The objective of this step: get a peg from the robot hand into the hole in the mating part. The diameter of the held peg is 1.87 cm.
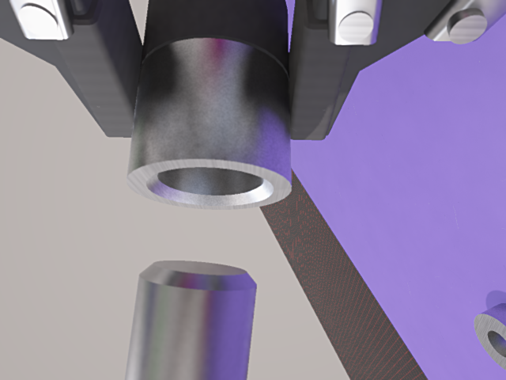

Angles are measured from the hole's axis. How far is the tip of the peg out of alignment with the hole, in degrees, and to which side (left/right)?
4 degrees, right

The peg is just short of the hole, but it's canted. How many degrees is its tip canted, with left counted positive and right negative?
-4°

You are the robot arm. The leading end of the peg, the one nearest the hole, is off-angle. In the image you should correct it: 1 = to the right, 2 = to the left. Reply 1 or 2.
2

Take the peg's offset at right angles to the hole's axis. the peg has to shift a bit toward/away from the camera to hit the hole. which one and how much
away, 2.6 mm

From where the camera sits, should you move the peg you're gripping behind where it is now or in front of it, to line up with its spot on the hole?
Behind

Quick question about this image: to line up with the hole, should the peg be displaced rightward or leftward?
It should be displaced rightward.

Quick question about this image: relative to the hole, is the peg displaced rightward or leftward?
It's displaced leftward.

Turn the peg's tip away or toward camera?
away

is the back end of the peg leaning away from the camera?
yes

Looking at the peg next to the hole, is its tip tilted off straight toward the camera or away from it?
Its tip is tilted off toward the camera.
